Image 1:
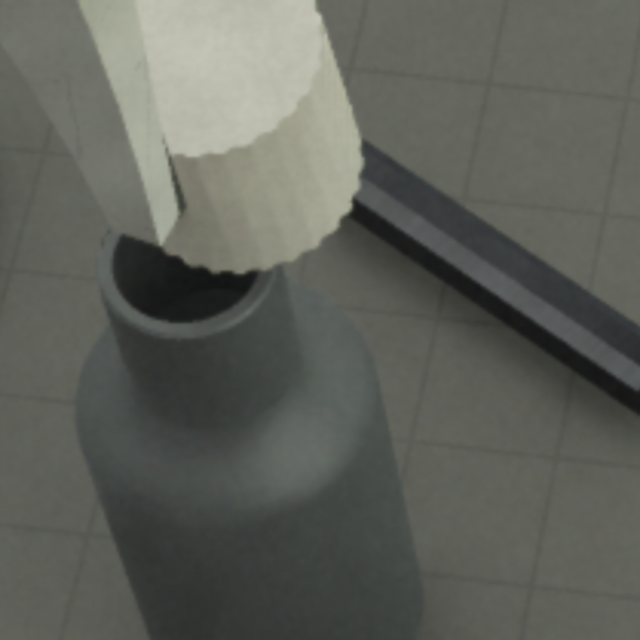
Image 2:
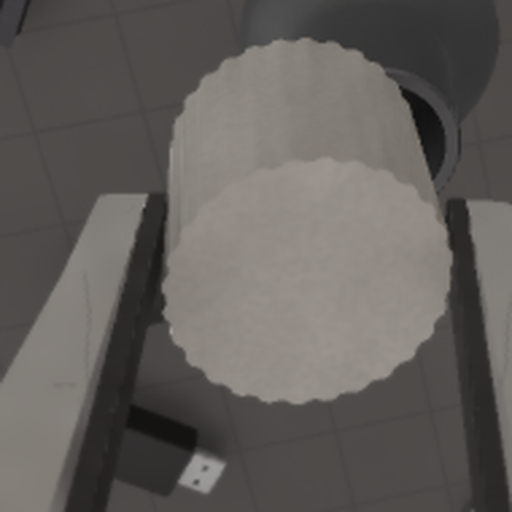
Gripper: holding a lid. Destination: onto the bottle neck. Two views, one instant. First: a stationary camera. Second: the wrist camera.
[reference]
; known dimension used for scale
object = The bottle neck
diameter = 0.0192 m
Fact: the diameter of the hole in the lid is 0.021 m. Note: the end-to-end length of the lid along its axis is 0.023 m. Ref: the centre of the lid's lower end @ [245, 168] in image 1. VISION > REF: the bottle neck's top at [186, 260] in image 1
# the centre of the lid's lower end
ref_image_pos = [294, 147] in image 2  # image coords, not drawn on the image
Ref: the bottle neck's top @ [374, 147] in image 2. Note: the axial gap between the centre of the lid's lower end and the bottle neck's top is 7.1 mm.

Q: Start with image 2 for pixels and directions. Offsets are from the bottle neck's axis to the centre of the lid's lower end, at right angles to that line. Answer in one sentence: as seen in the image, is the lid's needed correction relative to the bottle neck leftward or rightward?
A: Its needed correction is rightward.

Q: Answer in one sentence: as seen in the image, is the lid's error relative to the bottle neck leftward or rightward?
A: Its error is leftward.

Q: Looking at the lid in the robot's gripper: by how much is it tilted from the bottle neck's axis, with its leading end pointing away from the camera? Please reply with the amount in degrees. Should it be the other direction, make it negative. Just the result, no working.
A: -0.6

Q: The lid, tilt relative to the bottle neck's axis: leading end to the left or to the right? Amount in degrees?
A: left, 5.8°

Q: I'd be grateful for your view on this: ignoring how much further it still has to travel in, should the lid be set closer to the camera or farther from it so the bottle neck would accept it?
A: farther
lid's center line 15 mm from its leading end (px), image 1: [215, 90]
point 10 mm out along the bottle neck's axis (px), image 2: [376, 197]
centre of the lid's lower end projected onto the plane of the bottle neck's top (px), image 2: [297, 114]
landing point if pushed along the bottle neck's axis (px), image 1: [255, 208]

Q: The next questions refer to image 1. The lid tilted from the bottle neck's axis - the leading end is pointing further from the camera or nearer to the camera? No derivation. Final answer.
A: further

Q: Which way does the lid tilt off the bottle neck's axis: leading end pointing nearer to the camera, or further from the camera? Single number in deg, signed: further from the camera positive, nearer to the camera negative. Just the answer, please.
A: 4.3
